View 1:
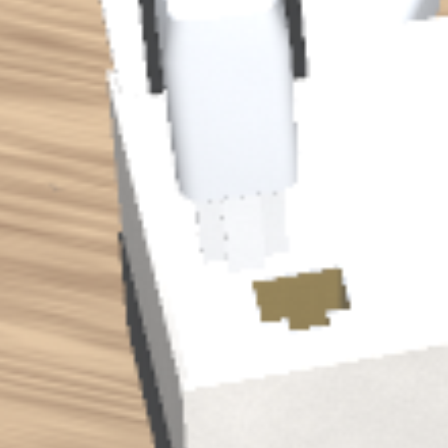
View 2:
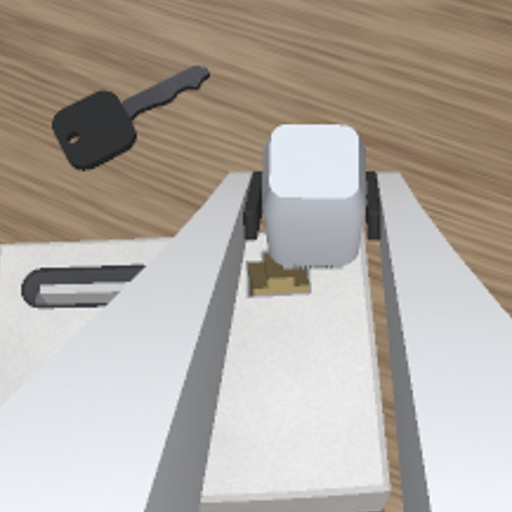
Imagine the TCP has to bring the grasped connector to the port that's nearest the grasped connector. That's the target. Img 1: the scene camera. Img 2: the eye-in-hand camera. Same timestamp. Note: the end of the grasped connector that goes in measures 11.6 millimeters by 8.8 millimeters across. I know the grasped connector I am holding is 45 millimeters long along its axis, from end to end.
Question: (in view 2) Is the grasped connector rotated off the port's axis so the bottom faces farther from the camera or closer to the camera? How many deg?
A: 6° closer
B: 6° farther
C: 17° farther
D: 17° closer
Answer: B

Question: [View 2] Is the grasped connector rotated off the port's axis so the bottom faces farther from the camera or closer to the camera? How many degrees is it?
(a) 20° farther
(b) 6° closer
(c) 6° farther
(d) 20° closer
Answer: c

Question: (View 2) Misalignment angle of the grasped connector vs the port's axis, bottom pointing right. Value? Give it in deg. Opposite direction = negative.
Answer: -1
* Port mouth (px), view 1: (301, 295)
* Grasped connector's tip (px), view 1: (243, 242)
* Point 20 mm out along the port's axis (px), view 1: (298, 199)
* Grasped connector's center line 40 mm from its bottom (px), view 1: (220, 13)
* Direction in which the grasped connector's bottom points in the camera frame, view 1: [0.04, 0.59, 0.80]
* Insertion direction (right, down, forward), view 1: [0.00, 0.52, 0.86]
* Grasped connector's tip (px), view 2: (313, 252)
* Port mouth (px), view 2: (278, 277)
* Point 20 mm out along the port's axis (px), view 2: (272, 238)
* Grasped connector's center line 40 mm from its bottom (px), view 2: (314, 173)
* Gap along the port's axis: 12.7 mm
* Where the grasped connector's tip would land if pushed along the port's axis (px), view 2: (314, 277)
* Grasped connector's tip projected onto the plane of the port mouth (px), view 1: (246, 302)

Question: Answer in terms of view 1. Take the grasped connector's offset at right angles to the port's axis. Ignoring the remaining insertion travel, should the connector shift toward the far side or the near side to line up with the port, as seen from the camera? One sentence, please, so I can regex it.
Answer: It should shift toward the far side.

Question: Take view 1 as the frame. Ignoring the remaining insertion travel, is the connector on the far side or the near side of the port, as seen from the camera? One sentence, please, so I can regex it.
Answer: It is on the near side.
